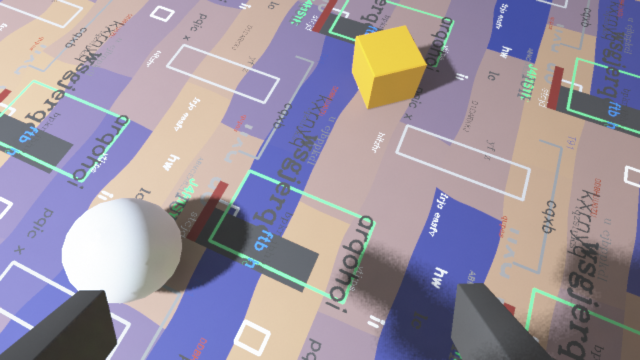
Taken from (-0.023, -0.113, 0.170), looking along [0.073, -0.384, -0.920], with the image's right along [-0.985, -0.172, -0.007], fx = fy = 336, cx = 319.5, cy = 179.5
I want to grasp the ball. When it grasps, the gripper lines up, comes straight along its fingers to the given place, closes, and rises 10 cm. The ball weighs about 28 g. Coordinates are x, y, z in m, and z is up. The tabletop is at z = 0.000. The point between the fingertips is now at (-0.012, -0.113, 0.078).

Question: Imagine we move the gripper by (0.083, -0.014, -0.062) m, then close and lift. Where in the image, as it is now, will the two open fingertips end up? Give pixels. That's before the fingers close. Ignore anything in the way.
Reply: (30, 253) and (221, 250)

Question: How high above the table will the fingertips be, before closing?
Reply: 0.016 m

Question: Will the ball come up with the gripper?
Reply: Yes

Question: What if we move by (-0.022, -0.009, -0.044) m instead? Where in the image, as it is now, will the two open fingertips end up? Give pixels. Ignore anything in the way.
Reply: (242, 305) and (472, 301)

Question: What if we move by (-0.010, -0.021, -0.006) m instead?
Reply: (185, 247) and (483, 242)

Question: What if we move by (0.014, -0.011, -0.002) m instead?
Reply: (85, 265) and (401, 260)

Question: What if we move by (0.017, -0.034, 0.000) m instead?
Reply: (102, 185) and (396, 180)

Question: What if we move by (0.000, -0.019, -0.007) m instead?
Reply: (151, 248) and (447, 243)
